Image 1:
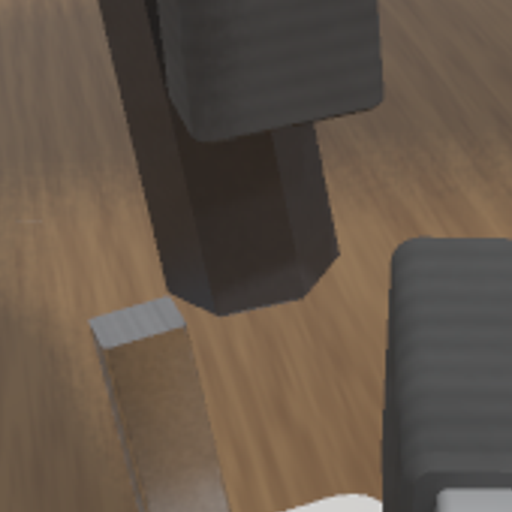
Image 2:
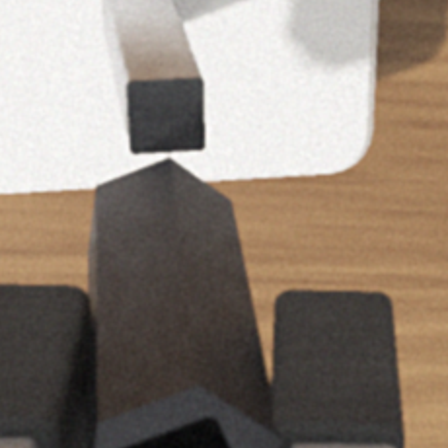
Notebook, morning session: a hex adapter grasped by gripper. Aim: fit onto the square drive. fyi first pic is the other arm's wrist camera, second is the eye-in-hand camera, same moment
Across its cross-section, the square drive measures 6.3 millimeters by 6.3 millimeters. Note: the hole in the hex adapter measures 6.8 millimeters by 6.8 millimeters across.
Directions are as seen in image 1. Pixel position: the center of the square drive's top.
(136, 322)
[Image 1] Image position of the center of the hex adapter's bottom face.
(254, 277)
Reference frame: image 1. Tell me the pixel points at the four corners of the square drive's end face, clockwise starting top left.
(87, 319), (169, 295), (187, 324), (103, 349)
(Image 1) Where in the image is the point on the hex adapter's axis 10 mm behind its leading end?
(227, 153)
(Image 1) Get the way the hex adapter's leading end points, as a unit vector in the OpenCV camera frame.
[0.18, 0.86, 0.48]
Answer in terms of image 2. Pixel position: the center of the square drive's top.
(166, 116)
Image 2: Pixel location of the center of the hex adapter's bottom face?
(159, 226)
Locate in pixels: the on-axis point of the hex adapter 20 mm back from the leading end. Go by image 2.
(171, 346)
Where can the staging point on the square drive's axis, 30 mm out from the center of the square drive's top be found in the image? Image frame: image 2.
(216, 288)
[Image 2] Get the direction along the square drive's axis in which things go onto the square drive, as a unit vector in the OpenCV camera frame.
[-0.18, -0.52, 0.83]
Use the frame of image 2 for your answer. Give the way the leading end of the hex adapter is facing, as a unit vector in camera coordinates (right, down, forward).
[-0.12, -0.52, 0.84]
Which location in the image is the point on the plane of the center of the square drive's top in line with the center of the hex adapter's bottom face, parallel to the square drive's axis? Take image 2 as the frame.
(157, 220)
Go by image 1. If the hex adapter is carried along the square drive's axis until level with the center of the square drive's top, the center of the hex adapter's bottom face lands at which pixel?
(258, 292)
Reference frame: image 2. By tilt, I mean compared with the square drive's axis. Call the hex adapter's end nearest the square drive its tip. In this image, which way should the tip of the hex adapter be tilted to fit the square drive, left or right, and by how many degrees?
Left, 3 degrees
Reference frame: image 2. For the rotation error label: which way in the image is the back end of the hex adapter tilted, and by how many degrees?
Left, 3°
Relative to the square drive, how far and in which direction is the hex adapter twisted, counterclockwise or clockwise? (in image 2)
It's twisted 20° counterclockwise.
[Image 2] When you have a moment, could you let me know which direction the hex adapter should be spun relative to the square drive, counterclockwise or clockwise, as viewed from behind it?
Clockwise
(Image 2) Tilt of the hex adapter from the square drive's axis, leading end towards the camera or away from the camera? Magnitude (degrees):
1 degree away
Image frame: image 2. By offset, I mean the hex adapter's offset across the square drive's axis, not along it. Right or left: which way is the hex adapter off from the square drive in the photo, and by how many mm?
Left, 2.9 mm
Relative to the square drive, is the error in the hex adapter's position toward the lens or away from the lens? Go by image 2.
Away from the lens
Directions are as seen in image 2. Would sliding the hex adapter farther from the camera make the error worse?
Yes
